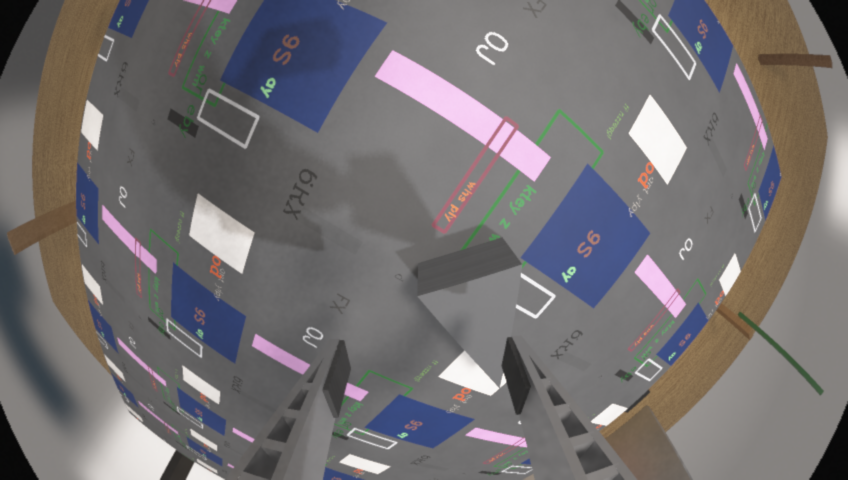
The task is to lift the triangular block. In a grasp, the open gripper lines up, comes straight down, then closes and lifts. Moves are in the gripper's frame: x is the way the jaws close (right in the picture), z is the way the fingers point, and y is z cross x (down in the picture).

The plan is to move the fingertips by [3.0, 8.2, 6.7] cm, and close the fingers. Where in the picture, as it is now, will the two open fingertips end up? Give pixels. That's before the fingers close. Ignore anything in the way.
[425, 371] and [506, 366]

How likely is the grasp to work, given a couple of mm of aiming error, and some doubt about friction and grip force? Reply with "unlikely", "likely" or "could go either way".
likely

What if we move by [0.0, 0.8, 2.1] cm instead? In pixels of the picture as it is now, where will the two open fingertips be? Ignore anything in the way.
[360, 335] and [491, 332]
